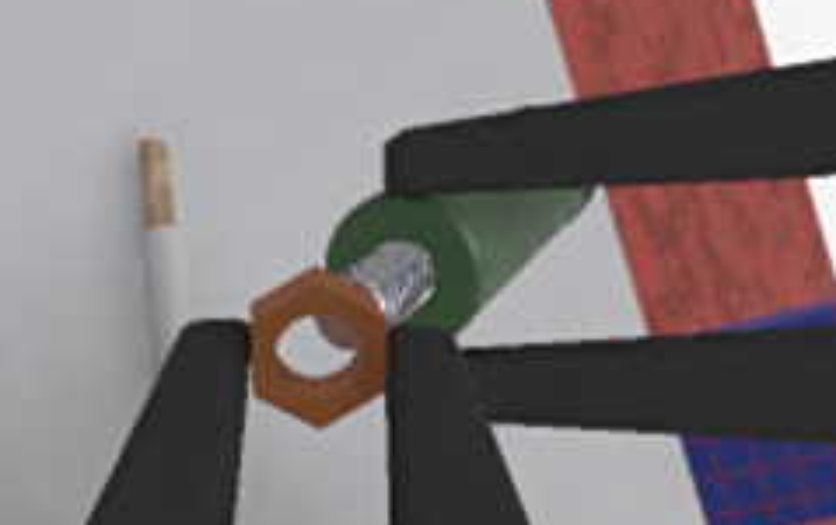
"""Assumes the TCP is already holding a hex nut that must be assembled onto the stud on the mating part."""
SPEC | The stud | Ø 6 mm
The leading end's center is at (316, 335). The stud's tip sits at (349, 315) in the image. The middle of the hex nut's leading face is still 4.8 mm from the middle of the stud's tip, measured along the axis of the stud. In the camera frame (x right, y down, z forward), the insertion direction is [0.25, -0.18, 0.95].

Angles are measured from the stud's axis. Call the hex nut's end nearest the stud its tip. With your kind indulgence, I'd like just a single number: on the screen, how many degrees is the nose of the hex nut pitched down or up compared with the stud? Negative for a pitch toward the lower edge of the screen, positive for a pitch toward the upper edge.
+5°
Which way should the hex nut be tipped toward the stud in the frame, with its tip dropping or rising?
dropping
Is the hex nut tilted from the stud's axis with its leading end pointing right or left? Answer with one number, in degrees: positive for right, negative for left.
-18
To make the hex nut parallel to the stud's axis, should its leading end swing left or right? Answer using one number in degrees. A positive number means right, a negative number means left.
+18
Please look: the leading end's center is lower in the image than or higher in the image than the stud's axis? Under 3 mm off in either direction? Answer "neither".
neither
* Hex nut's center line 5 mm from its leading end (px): (319, 357)
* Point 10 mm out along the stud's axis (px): (311, 345)
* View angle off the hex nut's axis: 18°
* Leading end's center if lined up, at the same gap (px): (331, 329)
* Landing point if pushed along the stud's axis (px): (333, 321)
